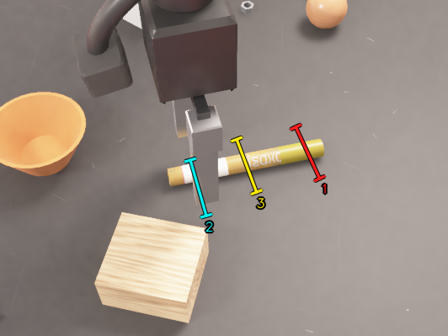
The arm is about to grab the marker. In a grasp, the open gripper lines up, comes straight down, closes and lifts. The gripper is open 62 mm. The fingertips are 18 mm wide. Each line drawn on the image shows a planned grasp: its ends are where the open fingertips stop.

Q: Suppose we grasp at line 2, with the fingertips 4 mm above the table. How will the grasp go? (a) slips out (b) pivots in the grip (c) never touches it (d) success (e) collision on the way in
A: d
